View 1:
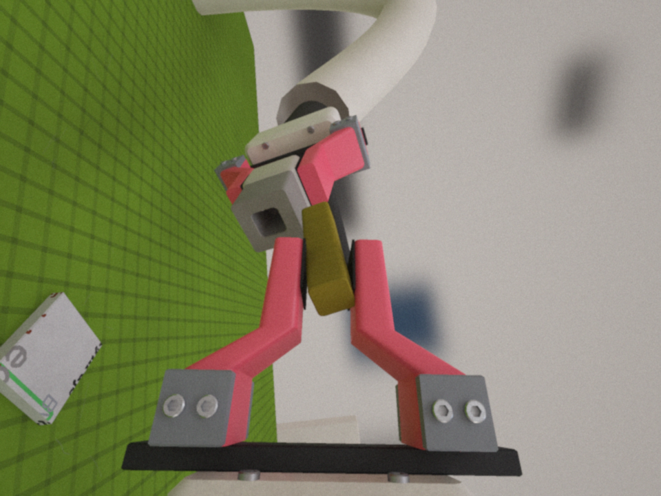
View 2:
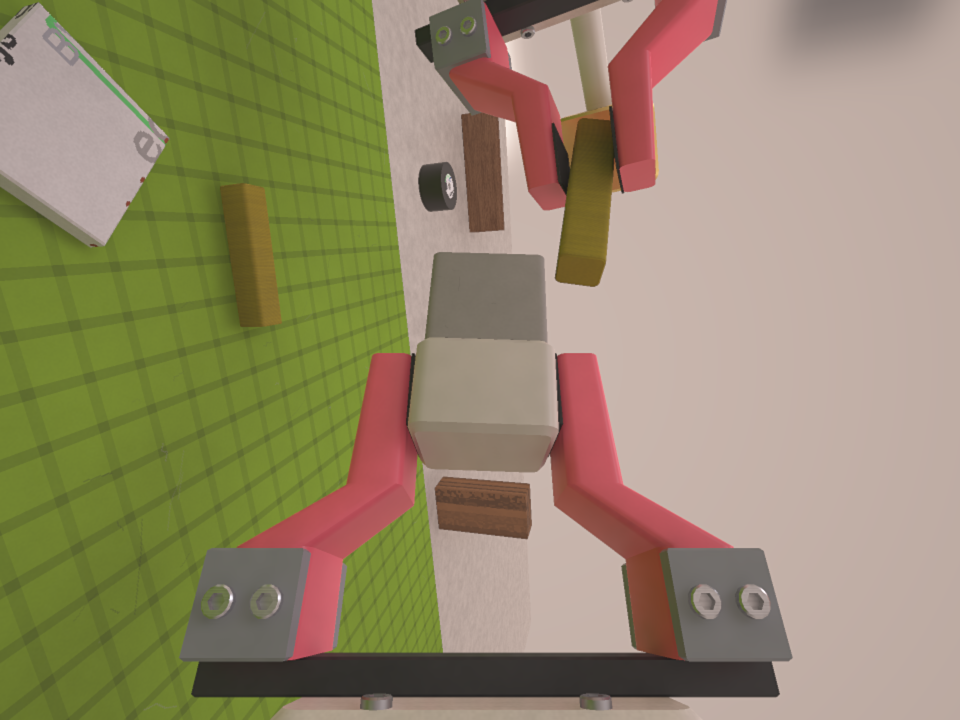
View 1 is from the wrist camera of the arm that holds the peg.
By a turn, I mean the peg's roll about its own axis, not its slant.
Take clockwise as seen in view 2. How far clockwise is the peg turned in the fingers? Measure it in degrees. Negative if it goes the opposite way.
20
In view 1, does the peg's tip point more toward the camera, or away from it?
away
